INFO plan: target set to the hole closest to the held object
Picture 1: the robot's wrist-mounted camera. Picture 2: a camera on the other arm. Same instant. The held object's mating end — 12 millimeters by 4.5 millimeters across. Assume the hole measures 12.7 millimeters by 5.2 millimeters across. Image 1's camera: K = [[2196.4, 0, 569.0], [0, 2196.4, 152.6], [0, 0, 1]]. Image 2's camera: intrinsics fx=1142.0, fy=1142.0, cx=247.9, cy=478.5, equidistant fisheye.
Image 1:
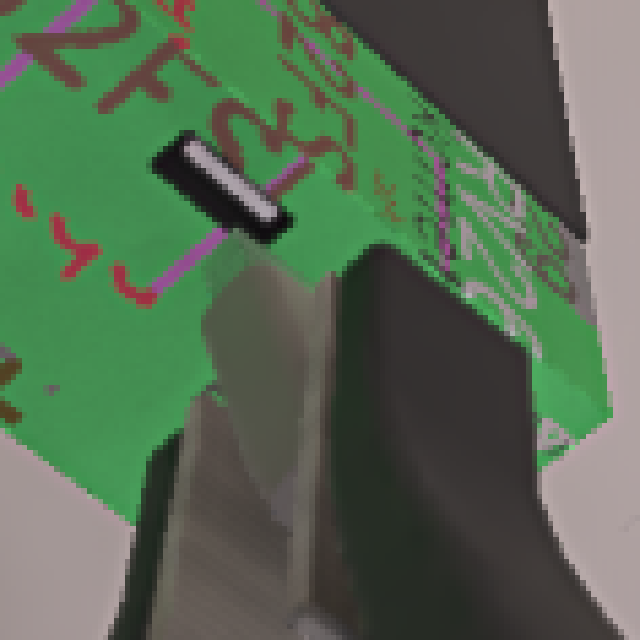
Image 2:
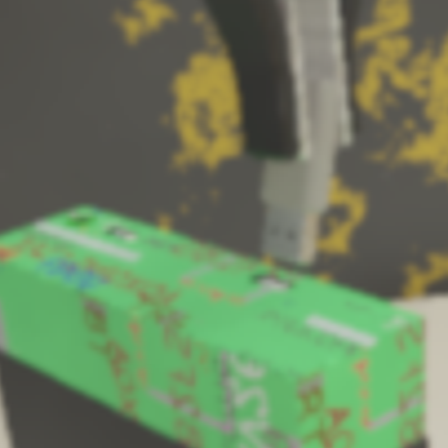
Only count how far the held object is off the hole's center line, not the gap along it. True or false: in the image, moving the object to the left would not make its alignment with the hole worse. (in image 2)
True
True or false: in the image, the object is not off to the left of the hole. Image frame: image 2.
True
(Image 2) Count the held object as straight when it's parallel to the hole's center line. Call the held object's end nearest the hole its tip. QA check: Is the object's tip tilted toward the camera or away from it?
The tip is tilted 11° toward the camera.
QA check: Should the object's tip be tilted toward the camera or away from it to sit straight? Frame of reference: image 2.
The tip should be tilted 11° away from the camera.
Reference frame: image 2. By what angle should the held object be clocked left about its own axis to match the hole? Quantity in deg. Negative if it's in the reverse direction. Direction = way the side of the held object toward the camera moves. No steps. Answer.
4
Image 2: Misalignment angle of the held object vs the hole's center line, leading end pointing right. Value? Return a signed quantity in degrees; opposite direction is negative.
-11
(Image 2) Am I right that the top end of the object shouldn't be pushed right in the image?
Yes
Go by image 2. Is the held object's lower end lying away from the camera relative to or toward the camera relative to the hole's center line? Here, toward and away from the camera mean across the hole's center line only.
Toward
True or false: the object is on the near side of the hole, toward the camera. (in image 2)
True
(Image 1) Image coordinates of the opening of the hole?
[223, 192]
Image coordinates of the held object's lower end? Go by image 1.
[273, 286]
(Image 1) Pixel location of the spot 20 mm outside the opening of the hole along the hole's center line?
[210, 329]
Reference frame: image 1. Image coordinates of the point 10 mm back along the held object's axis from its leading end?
[294, 333]
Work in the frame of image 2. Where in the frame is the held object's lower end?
[286, 257]
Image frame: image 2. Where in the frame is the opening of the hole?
[271, 282]
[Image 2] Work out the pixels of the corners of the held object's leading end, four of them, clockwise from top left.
[261, 253], [274, 252], [312, 262], [300, 263]
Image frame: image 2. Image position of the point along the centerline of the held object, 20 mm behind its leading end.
[297, 172]
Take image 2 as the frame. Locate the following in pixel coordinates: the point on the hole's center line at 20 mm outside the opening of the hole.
[264, 202]
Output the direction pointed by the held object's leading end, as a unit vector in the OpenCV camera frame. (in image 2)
[-0.12, 0.93, 0.36]
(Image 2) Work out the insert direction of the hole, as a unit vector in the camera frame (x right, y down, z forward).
[0.08, 0.85, 0.53]
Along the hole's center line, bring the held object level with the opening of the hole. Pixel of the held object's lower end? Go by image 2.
[289, 288]
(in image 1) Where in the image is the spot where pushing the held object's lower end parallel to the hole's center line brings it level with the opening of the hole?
[276, 237]
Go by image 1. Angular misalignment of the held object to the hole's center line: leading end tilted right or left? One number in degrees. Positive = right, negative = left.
-10
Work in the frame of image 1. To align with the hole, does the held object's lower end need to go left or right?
Left
